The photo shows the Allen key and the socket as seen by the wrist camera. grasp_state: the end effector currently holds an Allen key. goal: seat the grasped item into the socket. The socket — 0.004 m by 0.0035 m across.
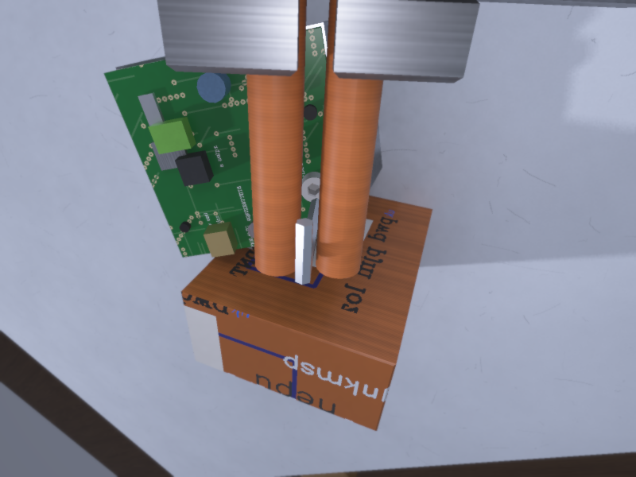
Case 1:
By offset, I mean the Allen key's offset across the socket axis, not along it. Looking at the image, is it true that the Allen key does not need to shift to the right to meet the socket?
Yes
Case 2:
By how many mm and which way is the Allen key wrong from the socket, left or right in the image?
0.8 mm right
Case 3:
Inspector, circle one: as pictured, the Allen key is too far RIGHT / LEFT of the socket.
Right
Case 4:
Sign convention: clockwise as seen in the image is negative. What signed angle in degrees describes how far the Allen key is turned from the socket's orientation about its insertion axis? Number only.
-13
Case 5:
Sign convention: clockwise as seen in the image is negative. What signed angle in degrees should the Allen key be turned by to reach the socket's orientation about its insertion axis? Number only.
13
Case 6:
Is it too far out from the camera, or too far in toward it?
Too far in toward the camera, 2.4 mm.
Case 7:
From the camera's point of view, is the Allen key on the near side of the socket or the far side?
The near side.
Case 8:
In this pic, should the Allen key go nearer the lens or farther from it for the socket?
Farther
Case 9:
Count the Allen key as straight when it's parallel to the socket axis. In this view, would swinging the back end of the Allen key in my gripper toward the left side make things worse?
Yes
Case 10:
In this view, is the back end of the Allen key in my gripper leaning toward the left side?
Yes
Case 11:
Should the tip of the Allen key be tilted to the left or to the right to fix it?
The tip should be tilted to the left.
